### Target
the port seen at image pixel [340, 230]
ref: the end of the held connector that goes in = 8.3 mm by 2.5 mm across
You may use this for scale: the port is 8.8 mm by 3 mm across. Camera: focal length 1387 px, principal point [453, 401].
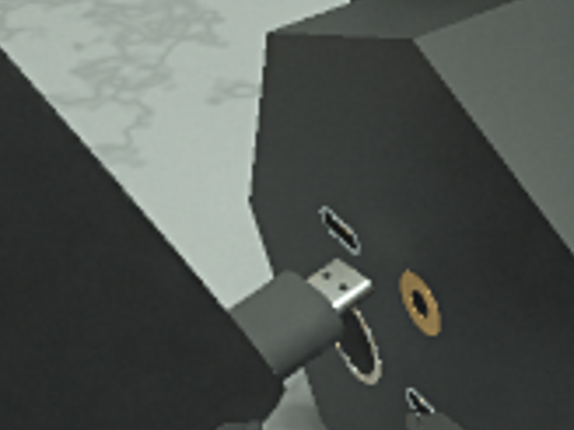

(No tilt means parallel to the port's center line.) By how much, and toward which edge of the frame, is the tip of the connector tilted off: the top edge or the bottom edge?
10° toward the top edge

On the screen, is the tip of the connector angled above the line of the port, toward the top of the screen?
Yes

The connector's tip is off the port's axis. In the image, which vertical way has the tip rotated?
Up

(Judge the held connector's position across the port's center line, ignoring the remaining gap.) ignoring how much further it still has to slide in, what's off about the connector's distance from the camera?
it's too close

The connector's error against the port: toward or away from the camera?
Toward

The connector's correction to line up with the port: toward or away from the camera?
Away

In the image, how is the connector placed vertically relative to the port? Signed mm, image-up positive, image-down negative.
-6 mm

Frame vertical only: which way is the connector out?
Toward the bottom
